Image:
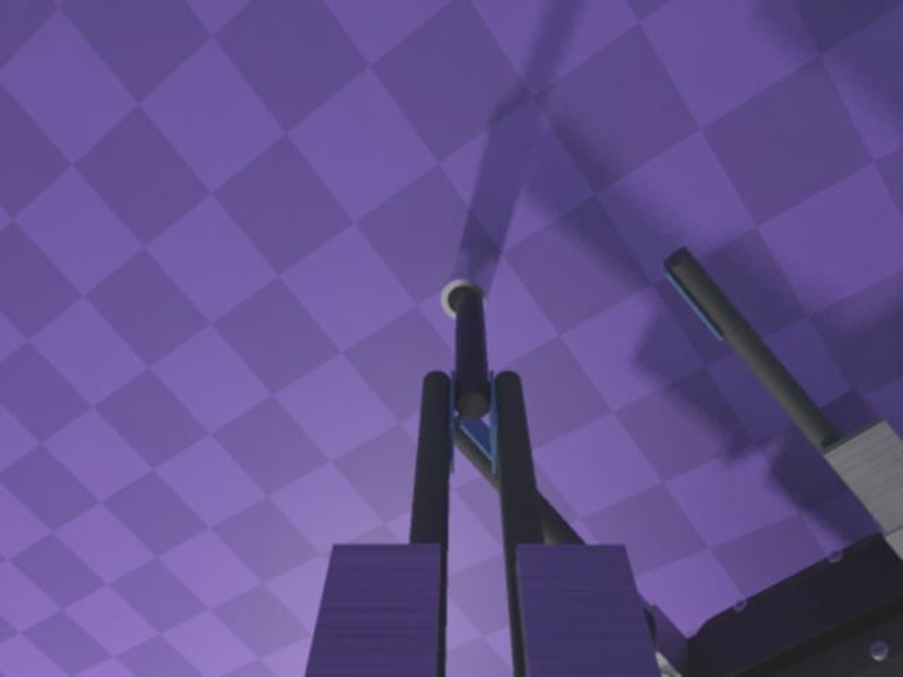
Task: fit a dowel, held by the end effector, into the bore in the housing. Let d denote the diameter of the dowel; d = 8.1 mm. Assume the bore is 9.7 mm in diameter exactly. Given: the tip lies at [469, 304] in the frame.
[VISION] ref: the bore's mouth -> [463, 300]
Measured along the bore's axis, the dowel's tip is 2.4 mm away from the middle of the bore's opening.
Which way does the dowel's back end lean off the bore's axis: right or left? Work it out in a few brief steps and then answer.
Tip at [469, 304]
50 mm back along its center line: [472, 393]
If it were straight, that would be at [440, 390]
The difference has a component of 31.3 px right
At about 4.37 px/mm, that's 31.3 / 4.37 = 7.2 mm
Its back end leans asin(7.2 / 50) = 8° that way, so its tip points left
Final answer: Right
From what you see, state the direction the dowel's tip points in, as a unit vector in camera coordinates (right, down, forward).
[0.01, -0.45, 0.89]
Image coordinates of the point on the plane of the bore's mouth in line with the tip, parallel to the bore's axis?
[470, 300]
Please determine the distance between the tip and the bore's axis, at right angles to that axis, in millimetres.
2.1
